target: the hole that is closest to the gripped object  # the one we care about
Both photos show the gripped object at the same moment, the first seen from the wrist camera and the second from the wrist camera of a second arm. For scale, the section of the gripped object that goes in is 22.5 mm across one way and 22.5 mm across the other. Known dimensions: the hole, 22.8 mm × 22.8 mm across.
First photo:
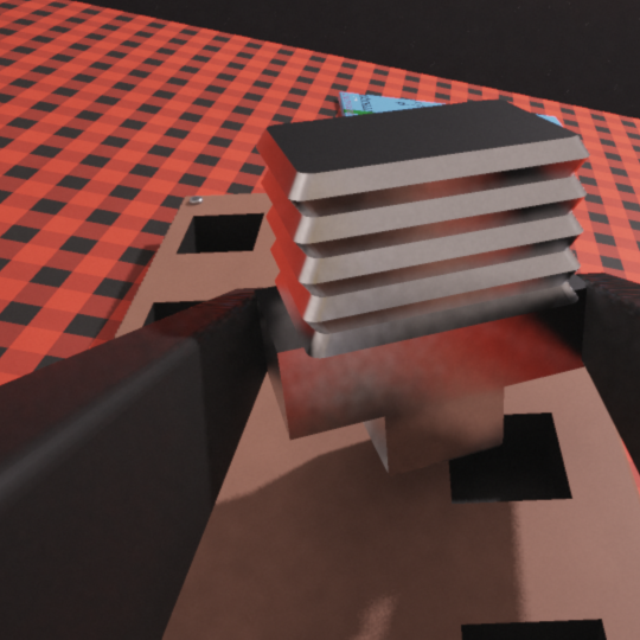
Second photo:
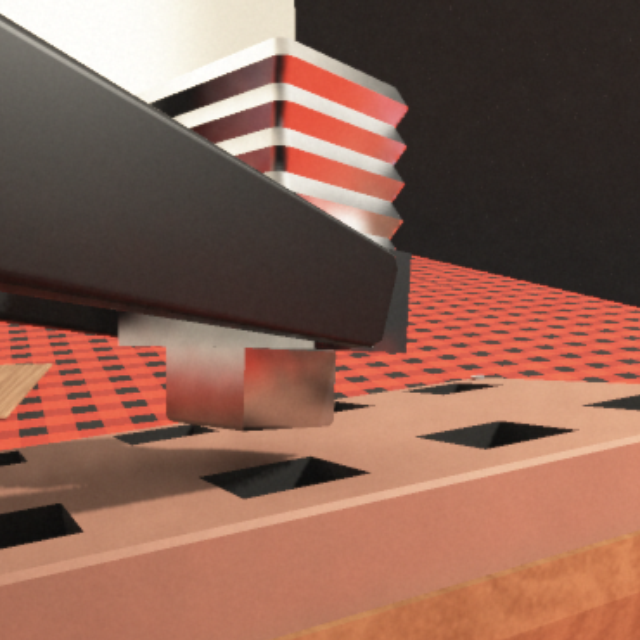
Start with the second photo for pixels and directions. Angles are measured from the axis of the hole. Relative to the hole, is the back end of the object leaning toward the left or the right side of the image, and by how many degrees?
Toward the right side, 8 degrees

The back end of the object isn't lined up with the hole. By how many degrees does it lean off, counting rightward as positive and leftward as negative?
+8°

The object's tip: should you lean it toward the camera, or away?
away

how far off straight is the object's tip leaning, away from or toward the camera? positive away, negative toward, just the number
-3°

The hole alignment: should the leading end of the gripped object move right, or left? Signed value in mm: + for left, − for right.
-4.6

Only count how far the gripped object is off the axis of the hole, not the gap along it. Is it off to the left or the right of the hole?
left

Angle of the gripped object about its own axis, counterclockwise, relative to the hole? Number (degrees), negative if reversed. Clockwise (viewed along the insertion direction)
19

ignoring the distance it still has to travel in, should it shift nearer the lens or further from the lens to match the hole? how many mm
nearer the lens, 15.1 mm

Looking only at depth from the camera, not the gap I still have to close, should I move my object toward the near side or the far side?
Toward the near side.

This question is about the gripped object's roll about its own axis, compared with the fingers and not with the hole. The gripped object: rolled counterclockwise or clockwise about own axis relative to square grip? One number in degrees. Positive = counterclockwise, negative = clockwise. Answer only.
19

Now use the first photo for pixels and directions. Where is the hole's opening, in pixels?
[504, 455]

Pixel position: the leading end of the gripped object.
[425, 427]

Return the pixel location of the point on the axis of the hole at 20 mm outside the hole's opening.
[508, 381]

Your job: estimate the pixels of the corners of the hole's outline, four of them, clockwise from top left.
[445, 416], [551, 412], [572, 498], [451, 503]

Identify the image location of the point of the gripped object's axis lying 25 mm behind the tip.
[421, 316]

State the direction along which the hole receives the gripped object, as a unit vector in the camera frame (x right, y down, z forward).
[0.04, 0.81, 0.59]

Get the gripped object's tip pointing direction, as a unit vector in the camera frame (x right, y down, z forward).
[0.03, 0.88, 0.47]

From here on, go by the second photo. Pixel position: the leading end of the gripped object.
[249, 423]

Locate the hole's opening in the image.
[281, 475]

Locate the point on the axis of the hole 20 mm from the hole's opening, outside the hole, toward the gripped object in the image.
[268, 358]

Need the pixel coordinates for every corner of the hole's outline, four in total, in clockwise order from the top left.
[197, 477], [310, 456], [372, 472], [243, 499]

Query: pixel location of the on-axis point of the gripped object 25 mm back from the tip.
[252, 289]

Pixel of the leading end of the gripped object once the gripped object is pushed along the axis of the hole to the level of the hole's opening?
[254, 462]

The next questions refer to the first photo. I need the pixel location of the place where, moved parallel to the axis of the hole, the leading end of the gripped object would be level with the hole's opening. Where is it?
[426, 453]
